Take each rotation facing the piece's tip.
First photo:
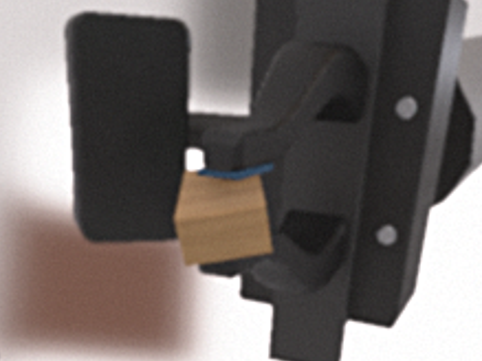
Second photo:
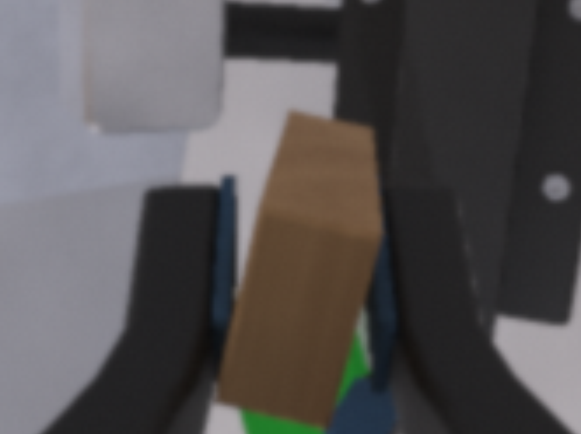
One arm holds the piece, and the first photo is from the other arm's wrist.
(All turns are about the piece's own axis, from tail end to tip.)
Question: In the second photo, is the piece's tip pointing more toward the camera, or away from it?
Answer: Away
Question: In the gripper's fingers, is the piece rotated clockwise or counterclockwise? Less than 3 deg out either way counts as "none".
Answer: Counterclockwise
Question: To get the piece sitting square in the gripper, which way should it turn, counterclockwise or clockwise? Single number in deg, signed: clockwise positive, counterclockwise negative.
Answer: 13
